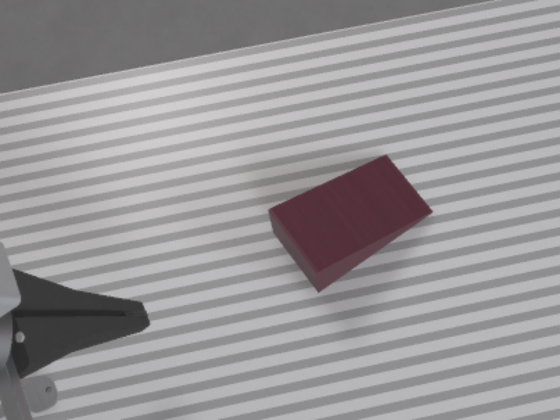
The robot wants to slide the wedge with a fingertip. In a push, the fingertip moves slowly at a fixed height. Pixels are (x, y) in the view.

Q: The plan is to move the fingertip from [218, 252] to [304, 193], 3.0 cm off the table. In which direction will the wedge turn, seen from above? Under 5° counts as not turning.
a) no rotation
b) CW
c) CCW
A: b
